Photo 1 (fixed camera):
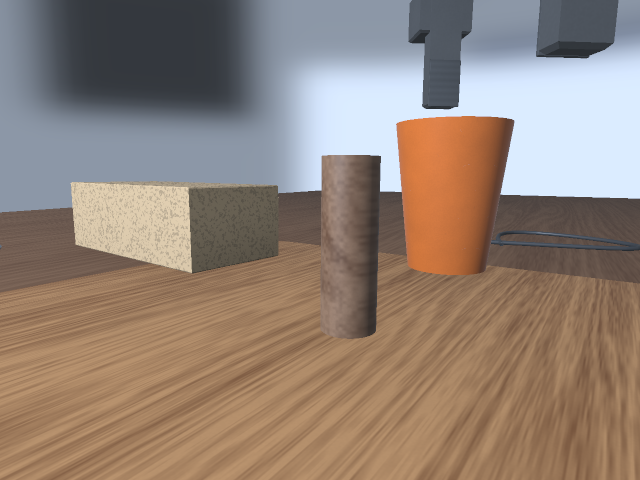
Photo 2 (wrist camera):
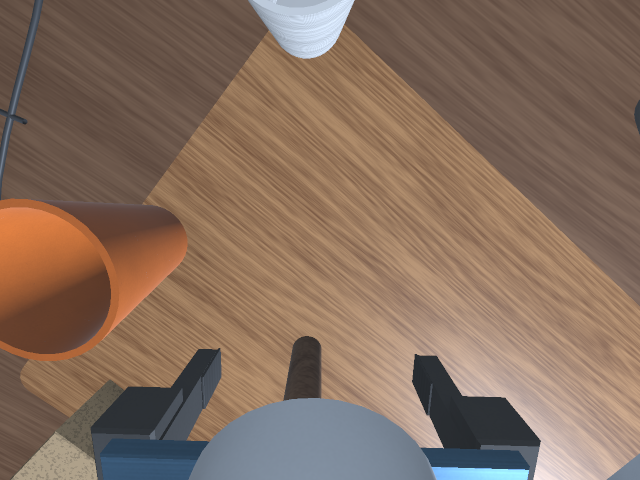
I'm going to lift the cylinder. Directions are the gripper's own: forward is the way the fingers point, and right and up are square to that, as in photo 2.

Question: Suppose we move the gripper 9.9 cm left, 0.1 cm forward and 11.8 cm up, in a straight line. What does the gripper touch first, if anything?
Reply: The cup

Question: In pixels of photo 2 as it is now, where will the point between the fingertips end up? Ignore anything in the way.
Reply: [69, 83]

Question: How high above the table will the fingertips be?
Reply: 9.3 cm

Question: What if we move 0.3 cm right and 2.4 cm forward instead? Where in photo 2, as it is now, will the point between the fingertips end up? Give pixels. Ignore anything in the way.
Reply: [323, 338]

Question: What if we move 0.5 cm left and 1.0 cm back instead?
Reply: [305, 379]

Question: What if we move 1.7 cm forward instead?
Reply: [317, 345]

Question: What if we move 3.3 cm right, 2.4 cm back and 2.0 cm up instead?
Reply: [405, 357]

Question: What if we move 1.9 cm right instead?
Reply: [359, 366]

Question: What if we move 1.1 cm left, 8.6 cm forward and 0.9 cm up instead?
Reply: [303, 283]

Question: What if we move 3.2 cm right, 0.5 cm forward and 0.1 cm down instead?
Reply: [383, 362]

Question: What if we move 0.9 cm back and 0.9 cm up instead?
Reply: [317, 358]
